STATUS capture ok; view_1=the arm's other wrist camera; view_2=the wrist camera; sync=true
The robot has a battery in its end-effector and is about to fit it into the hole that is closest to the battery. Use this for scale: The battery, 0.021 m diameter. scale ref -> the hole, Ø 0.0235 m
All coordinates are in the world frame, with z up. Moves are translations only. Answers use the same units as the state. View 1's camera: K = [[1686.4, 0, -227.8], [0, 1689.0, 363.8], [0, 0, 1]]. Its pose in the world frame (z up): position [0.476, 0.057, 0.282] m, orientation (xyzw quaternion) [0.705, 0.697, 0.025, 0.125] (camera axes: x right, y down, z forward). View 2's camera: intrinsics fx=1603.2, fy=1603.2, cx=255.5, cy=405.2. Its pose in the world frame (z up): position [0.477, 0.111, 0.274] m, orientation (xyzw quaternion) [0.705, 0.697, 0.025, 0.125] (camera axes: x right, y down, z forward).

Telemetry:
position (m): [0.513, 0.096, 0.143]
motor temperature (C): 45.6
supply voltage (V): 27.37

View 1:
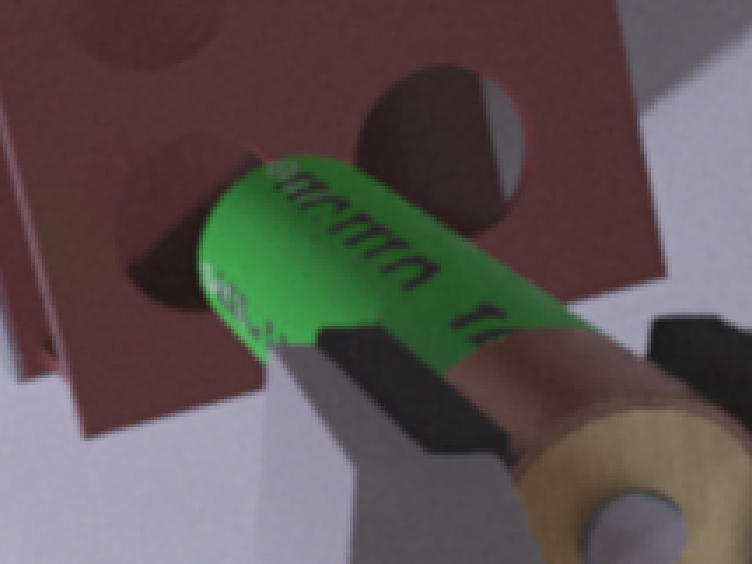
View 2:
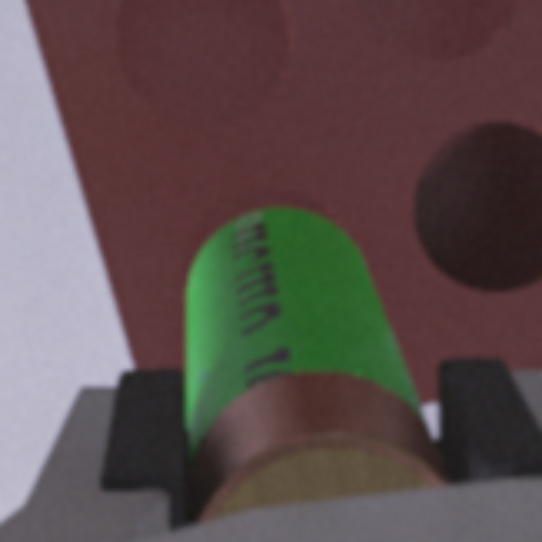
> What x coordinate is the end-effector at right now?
0.513 m
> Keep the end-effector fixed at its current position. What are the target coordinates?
[0.513, 0.096, 0.143]
